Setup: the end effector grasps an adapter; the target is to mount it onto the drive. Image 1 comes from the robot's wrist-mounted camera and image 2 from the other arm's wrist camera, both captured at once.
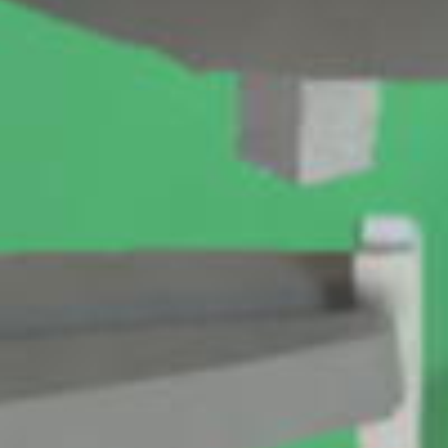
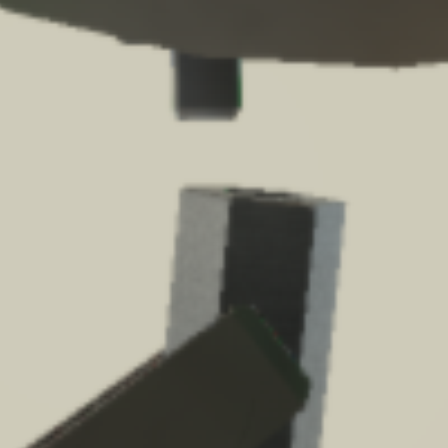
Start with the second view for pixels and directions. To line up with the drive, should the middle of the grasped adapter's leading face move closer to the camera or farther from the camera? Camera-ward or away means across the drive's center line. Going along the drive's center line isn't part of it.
farther
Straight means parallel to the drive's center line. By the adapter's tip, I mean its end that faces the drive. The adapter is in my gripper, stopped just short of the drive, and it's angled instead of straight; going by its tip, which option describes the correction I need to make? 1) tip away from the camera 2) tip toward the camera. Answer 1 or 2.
1
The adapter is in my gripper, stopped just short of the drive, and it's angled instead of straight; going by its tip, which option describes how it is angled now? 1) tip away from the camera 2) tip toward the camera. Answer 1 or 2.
2
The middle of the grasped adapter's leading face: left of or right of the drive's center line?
right
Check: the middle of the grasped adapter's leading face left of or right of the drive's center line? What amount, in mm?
5.0 mm right
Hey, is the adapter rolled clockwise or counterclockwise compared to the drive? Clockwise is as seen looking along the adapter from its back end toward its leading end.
clockwise
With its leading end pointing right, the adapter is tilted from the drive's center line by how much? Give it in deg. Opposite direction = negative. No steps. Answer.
7
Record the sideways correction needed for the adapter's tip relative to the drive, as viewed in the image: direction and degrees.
Left, 7°
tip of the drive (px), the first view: (386, 229)
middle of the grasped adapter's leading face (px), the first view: (307, 144)
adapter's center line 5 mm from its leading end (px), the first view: (308, 101)
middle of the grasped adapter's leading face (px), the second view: (263, 194)
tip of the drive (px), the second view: (206, 120)
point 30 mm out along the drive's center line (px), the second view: (214, 437)
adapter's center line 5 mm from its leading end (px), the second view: (258, 249)
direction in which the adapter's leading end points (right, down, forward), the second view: [0.09, -0.99, -0.09]
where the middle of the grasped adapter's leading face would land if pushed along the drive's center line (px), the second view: (261, 115)
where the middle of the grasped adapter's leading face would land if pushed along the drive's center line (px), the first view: (309, 206)
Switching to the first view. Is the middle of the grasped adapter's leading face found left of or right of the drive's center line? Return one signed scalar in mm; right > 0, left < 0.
-7.5
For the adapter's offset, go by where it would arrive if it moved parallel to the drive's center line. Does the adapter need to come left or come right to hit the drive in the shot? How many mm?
Right, 7.5 mm
